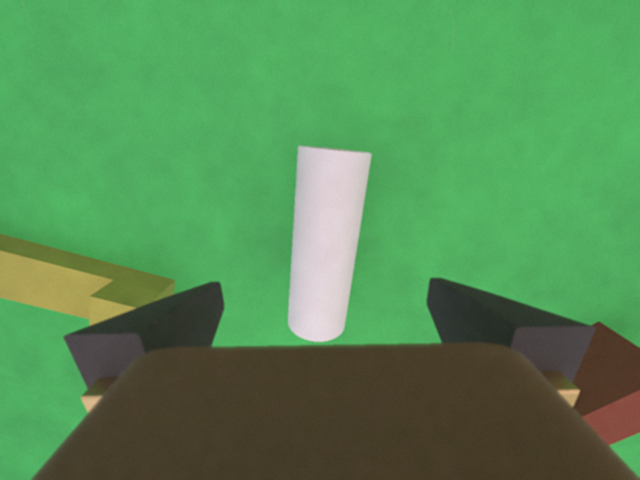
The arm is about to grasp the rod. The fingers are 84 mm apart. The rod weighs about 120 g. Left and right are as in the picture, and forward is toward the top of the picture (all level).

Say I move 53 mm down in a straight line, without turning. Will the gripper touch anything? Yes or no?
No
